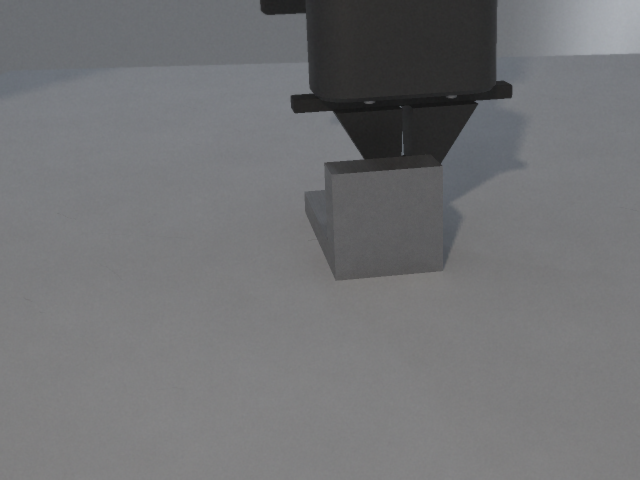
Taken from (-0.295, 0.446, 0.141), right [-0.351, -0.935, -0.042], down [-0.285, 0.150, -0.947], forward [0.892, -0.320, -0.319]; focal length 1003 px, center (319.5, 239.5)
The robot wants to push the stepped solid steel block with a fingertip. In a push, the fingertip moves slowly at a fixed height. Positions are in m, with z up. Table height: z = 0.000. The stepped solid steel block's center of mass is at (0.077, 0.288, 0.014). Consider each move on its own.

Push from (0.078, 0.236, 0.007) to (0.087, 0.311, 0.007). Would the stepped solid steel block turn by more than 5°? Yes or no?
Yes

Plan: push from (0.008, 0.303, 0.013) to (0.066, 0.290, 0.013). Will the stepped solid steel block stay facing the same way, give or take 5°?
Yes

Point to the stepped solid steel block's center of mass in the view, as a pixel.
(373, 219)

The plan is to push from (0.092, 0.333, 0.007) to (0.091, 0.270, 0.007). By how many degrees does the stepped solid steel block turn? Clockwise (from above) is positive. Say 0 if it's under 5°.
49
